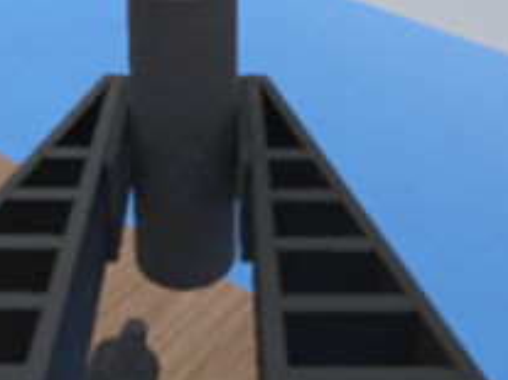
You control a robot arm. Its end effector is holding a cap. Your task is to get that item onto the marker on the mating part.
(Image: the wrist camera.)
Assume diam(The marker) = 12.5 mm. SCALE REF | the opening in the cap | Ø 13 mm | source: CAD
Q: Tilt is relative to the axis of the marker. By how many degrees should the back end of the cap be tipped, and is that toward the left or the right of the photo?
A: 14°, toward the right.
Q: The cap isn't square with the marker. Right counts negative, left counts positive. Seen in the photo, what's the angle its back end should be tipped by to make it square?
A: -14°
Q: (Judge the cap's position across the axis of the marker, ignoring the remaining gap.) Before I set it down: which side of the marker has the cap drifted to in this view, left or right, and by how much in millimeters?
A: Right, 4.4 millimeters
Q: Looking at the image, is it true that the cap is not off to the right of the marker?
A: No
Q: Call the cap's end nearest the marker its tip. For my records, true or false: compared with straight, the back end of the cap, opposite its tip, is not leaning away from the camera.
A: True
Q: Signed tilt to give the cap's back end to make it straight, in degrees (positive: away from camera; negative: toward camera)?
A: +13°
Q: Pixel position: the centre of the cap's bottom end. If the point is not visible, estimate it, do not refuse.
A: (185, 253)
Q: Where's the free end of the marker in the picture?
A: (136, 325)
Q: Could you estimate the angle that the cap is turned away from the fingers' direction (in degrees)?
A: 90
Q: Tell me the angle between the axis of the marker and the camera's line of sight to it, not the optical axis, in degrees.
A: 57
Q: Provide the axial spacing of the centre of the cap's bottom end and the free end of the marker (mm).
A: 13.3
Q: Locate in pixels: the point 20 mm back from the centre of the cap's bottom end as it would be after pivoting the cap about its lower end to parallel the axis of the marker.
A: (219, 135)
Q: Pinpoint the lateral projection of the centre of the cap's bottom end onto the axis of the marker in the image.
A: (158, 247)
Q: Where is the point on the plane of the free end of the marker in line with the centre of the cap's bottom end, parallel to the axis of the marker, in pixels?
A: (163, 331)
